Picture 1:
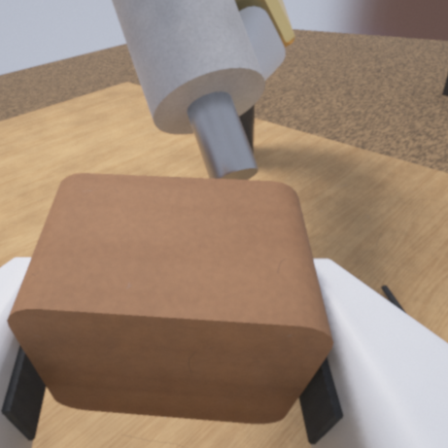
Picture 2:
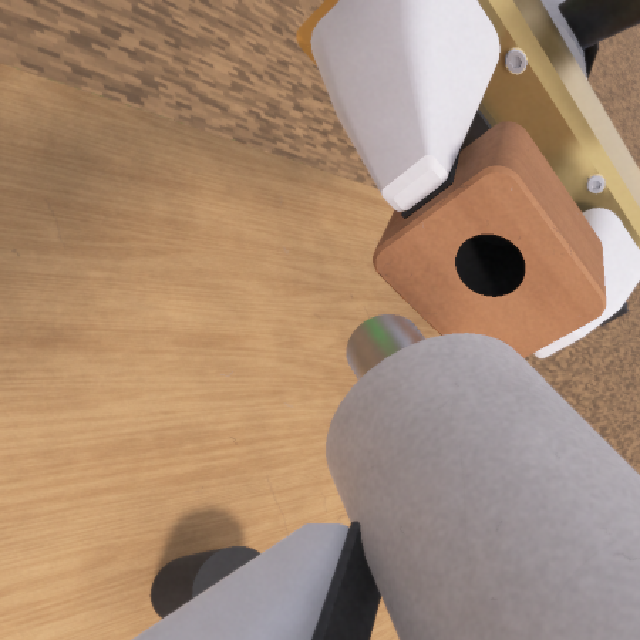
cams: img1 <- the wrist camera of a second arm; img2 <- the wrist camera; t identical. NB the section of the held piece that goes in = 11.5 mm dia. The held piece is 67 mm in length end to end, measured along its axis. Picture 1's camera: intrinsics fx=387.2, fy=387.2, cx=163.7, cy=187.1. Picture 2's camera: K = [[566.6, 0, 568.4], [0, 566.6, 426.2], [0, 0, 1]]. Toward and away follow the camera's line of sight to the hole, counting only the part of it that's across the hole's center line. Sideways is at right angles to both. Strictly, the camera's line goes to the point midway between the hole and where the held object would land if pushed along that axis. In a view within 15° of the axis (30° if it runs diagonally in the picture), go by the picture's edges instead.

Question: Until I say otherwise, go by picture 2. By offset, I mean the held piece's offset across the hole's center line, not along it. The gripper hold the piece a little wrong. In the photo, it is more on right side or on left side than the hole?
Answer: Left side

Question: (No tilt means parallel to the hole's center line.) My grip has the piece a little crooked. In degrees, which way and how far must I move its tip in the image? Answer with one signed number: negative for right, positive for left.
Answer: -32°

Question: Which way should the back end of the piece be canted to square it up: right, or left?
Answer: It should be canted left.
